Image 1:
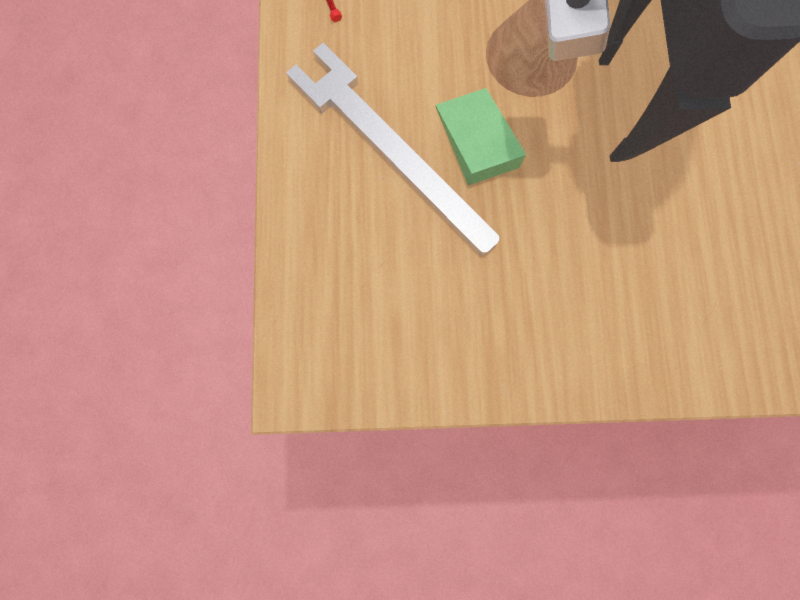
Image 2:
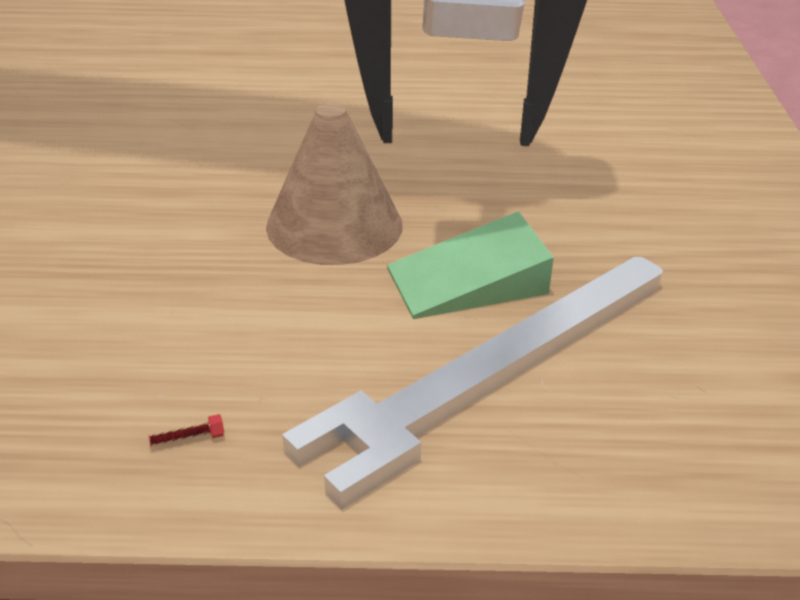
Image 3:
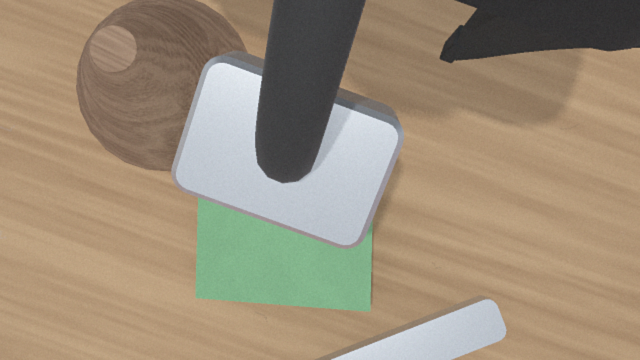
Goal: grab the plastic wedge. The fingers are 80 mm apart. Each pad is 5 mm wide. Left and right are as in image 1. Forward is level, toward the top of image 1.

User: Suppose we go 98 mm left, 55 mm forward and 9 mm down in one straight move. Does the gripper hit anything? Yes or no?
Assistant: Yes
